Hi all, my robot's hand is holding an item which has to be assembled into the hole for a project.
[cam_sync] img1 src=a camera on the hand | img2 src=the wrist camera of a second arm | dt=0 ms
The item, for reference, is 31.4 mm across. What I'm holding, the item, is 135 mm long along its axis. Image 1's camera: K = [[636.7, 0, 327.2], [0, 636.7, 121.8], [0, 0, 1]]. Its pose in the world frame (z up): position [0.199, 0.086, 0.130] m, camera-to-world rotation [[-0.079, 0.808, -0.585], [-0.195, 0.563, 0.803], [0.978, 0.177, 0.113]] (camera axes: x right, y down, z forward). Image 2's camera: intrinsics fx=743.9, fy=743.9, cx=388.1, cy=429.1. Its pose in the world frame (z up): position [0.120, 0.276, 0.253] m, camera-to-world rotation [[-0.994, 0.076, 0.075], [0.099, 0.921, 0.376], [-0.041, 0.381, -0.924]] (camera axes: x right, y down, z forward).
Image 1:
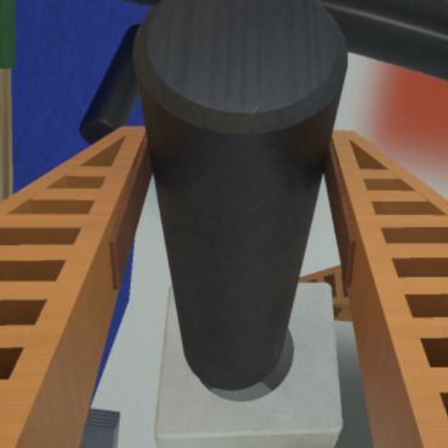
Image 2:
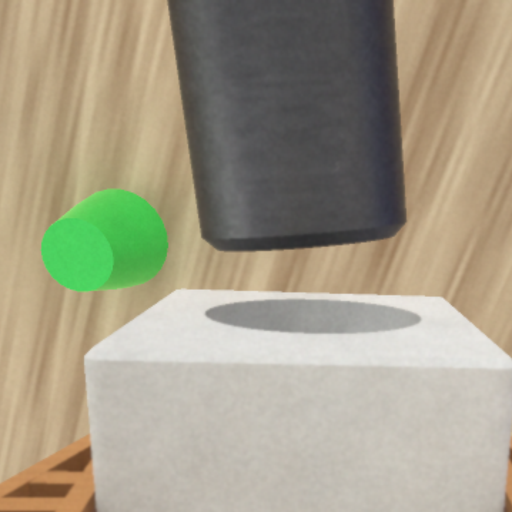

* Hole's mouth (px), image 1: [243, 349]
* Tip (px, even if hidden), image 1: [234, 339]
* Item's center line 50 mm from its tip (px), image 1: [236, 275]
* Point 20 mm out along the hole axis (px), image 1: [245, 321]
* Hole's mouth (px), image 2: [314, 314]
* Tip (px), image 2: [306, 241]
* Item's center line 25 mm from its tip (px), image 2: [288, 64]
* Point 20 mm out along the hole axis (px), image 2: [316, 178]
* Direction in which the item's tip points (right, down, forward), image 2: [0.07, 0.95, 0.31]
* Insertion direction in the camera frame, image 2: [-0.04, 0.95, 0.30]
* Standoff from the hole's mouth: 11 mm
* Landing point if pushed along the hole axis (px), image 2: [306, 310]
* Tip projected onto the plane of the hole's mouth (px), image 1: [233, 353]

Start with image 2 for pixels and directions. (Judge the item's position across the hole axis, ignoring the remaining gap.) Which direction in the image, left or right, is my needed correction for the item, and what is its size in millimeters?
Right, 1 mm

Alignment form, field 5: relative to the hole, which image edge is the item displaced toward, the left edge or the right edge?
Left edge

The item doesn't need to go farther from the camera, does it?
No, it doesn't.
